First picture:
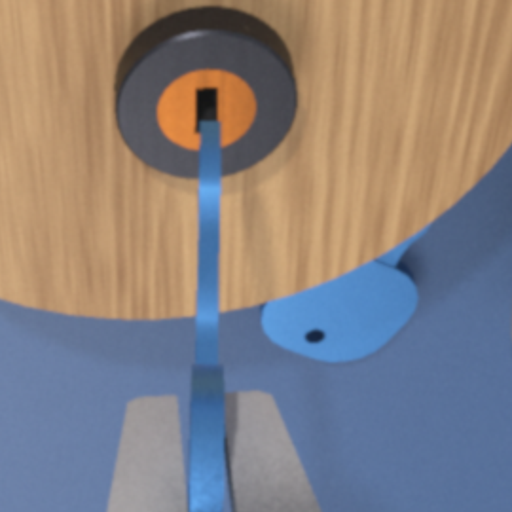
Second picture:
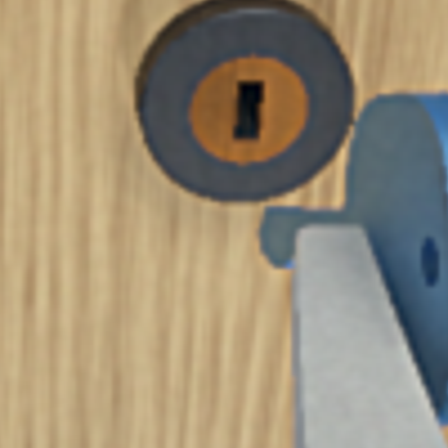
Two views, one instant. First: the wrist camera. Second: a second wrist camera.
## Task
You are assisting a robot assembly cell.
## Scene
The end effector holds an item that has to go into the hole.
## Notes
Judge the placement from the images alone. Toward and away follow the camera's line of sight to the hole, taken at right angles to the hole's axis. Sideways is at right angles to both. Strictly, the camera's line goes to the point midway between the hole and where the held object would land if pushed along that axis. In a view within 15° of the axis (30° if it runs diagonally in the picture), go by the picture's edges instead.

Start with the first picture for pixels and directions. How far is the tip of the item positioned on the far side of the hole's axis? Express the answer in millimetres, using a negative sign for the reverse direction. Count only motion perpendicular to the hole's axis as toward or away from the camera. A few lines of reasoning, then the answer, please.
The first picture: tip at (210, 124), hole at (206, 110)
The second picture: tip at (270, 239), hole at (248, 110)
Let g be the gap along the axis, d the offset away from the first picture's camera, and s the offset to the right in the first picture
s ≈ 0.3 mm
In the first picture it looks 1.7 mm out along the axis: 0.61 g + 0.79 d = 1.7
In the second picture it looks 13.4 mm out along the axis: 0.46 g - 0.84 d - 0.29 s = 13.4
Solving: g = 13.8 mm, d = -8.5 mm
Answer: -8.5
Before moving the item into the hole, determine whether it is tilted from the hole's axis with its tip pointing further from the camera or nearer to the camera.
Nearer
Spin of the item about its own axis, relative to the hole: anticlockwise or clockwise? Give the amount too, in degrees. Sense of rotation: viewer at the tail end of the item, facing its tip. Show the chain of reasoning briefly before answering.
Across its tip, its midline runs from (200, 124) to (220, 124)
Matched to the hole, that would run from (200, 124) to (220, 124)
So it's rolled about 0°
Answer: 0°
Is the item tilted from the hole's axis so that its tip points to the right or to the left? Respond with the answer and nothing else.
Right
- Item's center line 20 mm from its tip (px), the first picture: (207, 283)
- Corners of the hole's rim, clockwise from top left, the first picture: (195, 87), (218, 86), (217, 132), (194, 133)
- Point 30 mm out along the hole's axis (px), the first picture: (222, 270)
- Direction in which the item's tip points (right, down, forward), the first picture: [0.03, -0.98, 0.20]
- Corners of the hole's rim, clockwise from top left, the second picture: (237, 79), (265, 79), (259, 140), (232, 140)
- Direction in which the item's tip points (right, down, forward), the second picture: [-0.08, 0.05, 1.00]
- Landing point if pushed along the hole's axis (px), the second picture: (247, 178)
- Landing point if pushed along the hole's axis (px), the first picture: (203, 56)
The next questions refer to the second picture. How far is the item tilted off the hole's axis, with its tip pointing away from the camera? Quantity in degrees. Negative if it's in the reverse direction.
24
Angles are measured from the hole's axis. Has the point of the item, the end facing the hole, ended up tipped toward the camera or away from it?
Away from it
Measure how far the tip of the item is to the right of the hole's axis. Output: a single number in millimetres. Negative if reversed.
-2.9
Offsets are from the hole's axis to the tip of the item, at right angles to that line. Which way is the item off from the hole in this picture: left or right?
left
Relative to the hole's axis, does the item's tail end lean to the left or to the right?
Right
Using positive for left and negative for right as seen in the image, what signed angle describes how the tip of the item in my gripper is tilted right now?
14°
